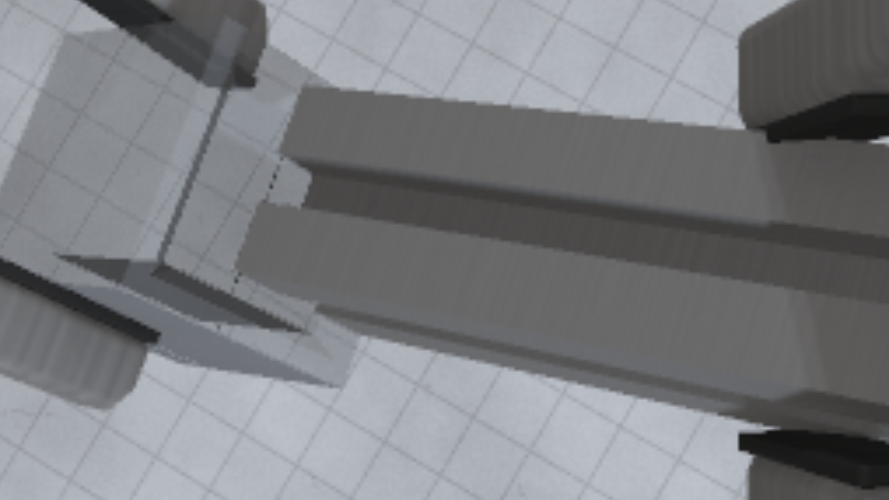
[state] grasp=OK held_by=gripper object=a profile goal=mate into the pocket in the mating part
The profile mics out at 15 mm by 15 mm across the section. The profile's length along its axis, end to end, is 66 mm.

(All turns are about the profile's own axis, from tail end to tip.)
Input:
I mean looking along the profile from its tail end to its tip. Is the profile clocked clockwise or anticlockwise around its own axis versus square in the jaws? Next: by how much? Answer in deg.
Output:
Clockwise, 20°
